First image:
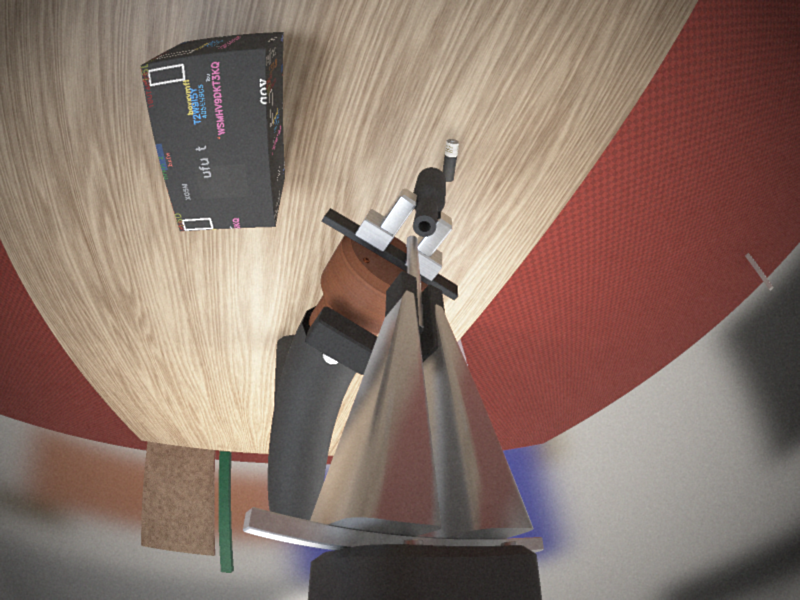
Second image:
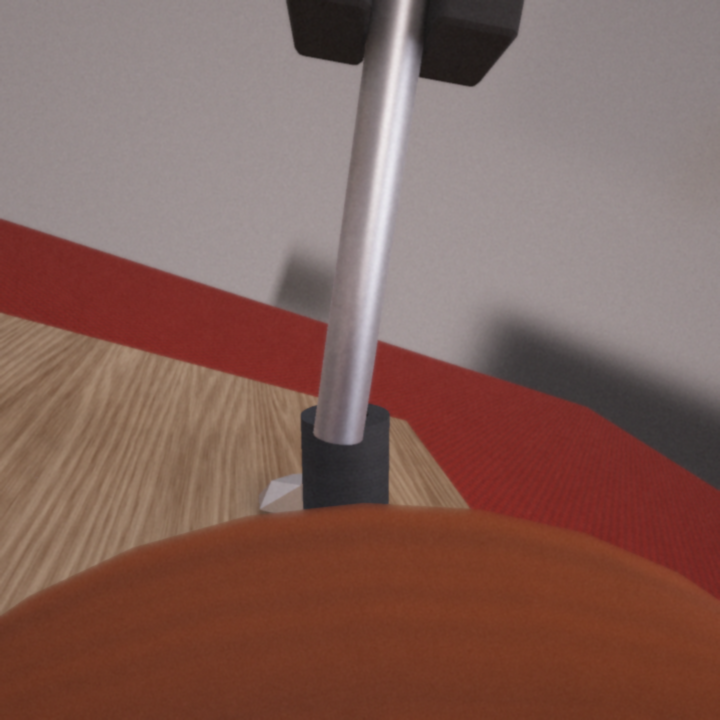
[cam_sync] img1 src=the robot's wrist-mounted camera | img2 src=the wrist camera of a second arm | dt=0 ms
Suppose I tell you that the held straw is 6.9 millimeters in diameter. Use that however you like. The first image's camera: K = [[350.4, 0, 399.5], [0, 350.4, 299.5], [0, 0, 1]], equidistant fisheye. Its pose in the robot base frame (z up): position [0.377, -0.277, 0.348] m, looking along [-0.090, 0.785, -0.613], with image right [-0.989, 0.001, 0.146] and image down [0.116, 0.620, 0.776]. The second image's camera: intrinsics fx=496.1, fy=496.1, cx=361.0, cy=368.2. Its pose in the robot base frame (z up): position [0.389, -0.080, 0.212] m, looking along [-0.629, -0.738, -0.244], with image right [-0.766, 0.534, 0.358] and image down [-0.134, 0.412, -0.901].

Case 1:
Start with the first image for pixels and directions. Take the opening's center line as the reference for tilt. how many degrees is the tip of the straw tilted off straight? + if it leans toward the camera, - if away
+3°
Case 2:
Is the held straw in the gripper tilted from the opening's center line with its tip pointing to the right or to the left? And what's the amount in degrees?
Left, 8 deg
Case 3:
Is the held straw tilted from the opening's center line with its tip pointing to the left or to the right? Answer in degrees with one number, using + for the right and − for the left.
-8
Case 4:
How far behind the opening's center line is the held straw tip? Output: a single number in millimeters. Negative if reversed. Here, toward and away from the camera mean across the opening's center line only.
10.5
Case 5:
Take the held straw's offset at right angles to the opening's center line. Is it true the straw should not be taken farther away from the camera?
Yes
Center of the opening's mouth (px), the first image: (424, 226)
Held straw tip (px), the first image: (412, 239)
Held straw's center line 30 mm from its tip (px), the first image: (413, 268)
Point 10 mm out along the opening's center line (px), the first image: (423, 233)
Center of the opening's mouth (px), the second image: (345, 413)
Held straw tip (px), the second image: (338, 435)
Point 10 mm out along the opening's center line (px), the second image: (344, 354)
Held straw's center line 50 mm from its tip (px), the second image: (394, 43)
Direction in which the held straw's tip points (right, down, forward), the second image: [-0.15, 0.97, 0.20]
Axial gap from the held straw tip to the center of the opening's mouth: 0.7 mm
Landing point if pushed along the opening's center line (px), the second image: (338, 439)
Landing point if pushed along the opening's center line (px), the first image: (412, 239)
